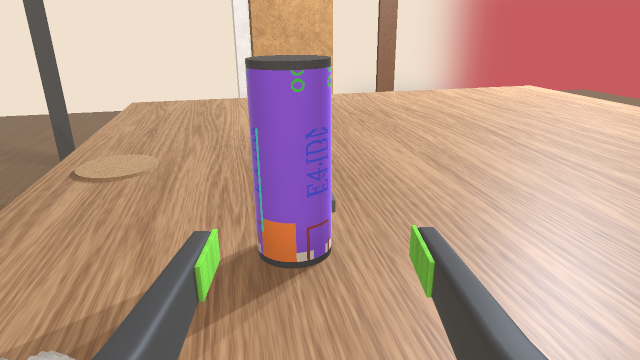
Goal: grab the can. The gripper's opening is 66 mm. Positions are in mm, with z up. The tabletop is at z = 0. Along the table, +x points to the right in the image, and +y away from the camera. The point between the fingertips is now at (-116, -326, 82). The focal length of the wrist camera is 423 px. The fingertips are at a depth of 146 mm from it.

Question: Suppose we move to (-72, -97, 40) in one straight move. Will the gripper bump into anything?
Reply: Yes.

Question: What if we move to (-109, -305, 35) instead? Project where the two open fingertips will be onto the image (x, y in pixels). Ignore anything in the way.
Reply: (254, 317) and (407, 314)

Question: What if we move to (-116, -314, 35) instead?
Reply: (236, 333) and (397, 329)
